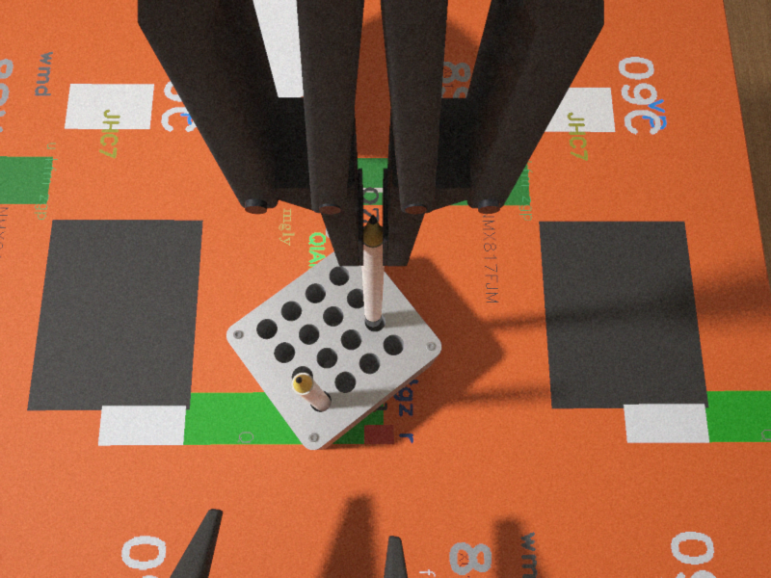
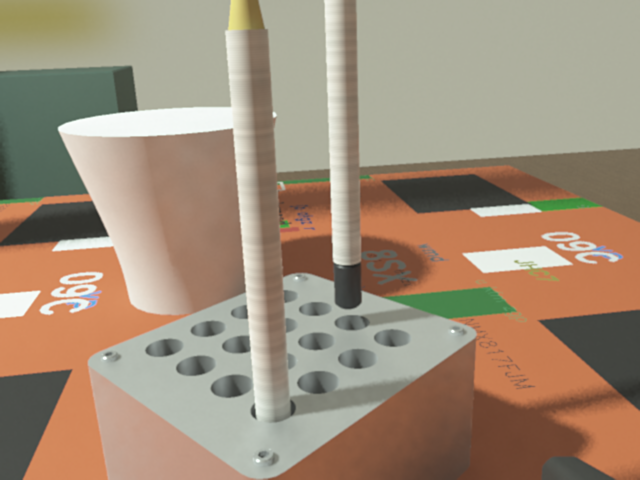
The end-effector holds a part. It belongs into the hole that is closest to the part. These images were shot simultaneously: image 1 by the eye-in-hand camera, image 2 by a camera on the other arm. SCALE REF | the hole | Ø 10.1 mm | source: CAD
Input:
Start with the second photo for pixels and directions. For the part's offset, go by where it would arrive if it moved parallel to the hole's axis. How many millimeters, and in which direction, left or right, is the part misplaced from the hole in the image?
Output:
0.9 mm, left
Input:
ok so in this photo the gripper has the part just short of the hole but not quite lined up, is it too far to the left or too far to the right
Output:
too far to the left
